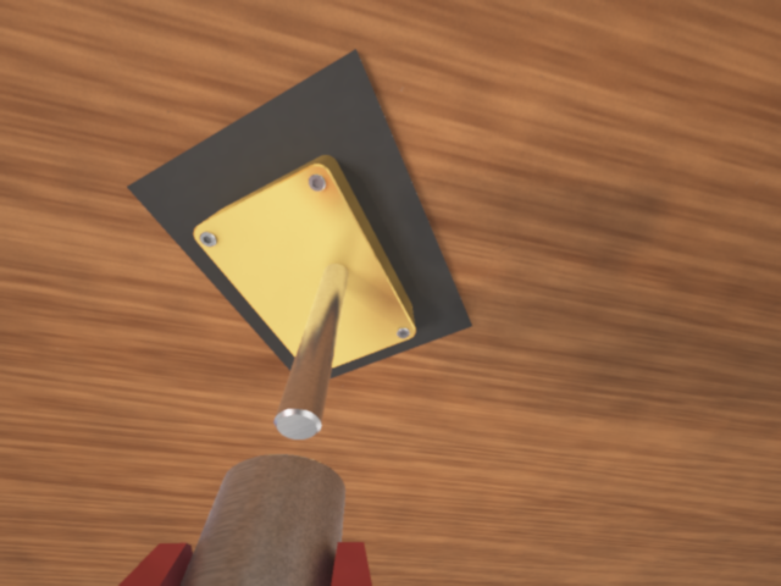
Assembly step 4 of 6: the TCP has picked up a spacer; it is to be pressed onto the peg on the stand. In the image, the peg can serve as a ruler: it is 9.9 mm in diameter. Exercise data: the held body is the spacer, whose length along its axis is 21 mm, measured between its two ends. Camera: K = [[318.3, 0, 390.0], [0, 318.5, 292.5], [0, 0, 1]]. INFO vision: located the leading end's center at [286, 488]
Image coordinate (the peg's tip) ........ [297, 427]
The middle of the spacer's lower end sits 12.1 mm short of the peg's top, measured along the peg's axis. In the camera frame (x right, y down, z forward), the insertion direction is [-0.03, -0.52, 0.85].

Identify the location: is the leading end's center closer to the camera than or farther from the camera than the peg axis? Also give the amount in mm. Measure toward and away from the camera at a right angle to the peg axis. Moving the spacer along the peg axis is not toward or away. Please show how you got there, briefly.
Leading end at [286, 488], peg at [297, 427]
Gap along the axis ≈ 12.1 mm
Pushed straight on, it lands at [300, 428]
Its miss has a component of 0.9 px farther from the camera
Scale that way ≈ 2.97 px/mm
Offset = 0.9 / 2.97 = 0.3 mm
=> Farther, 0.3 mm
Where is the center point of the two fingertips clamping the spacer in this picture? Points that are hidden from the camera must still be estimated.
[268, 573]
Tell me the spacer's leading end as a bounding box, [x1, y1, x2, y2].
[224, 453, 345, 517]
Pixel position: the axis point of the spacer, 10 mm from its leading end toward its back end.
[270, 556]
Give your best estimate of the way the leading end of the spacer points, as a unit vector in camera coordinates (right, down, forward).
[-0.03, -0.52, 0.86]
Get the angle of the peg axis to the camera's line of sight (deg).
55°
